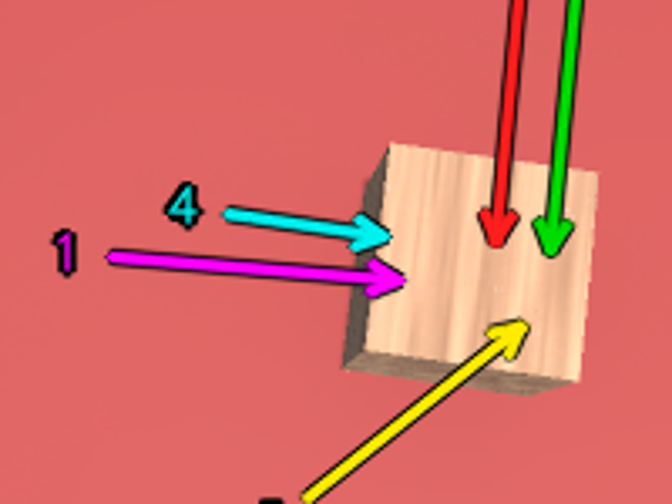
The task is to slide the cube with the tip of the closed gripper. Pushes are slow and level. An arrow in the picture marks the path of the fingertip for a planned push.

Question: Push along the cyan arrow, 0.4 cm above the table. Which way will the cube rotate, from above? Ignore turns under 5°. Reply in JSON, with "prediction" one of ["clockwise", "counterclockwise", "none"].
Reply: {"prediction": "clockwise"}
